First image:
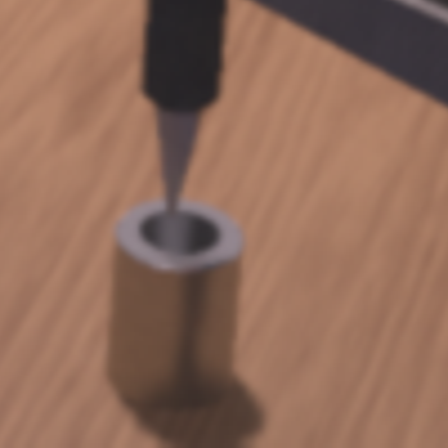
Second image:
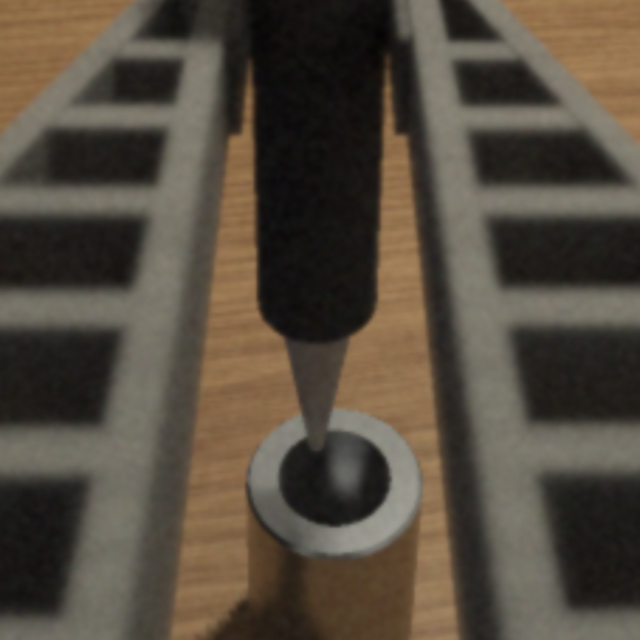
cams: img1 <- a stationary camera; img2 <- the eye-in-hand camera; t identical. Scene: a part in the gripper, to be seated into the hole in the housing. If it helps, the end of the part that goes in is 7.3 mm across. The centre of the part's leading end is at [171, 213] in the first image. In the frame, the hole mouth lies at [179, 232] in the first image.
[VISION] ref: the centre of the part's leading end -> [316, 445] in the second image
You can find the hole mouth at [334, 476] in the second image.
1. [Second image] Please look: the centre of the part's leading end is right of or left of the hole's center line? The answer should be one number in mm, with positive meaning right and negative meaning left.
-2

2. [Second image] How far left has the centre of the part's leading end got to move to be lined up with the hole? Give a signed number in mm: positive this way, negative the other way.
-2

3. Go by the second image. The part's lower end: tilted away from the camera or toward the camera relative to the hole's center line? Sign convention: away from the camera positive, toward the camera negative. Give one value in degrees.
0

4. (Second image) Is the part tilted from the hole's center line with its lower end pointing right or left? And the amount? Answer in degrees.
0°

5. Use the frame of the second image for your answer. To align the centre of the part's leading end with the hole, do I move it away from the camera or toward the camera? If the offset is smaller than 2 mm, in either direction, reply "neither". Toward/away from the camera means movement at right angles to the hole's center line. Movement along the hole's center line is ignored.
neither

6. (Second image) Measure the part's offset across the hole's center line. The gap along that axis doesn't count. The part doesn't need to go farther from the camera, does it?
No, it doesn't.
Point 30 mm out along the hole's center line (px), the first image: [194, 39]
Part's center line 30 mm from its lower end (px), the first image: [185, 20]
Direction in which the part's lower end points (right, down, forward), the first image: [-0.04, 0.94, 0.34]
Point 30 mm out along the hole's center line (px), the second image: [341, 244]
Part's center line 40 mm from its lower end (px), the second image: [318, 110]
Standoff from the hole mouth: 4 mm
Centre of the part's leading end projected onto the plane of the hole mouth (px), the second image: [315, 470]
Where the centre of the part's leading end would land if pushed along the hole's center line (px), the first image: [169, 237]
